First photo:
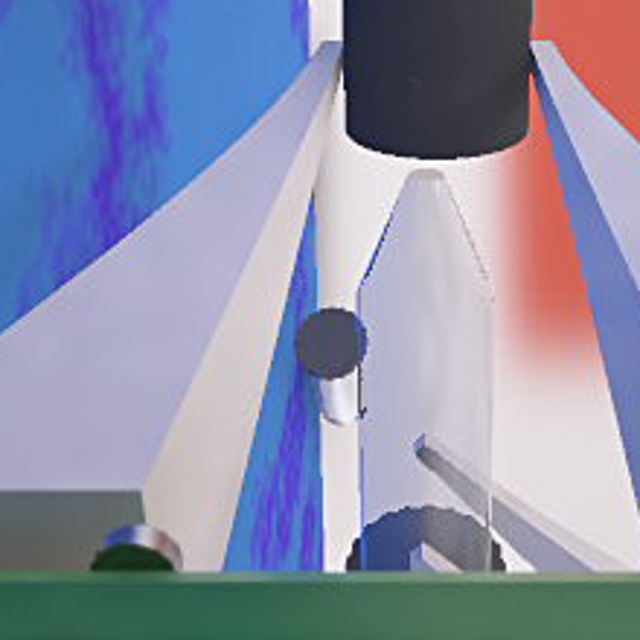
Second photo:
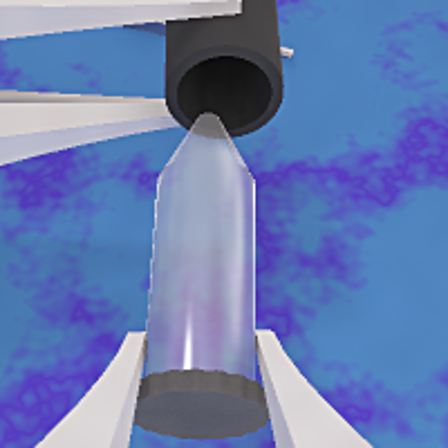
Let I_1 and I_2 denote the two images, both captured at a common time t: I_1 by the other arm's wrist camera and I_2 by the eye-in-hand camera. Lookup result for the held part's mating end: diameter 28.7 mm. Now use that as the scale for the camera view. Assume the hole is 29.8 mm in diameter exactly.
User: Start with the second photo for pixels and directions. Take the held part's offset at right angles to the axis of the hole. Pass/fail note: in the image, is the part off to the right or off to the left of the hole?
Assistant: Off to the left
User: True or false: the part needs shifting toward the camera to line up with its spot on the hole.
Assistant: True
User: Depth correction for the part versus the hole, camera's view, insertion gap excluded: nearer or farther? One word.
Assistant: nearer
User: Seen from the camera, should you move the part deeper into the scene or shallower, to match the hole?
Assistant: Shallower
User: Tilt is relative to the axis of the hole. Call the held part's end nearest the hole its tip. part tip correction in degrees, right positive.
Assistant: -2
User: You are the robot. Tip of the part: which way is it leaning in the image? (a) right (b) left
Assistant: a
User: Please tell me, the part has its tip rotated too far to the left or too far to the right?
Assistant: Too far to the right.
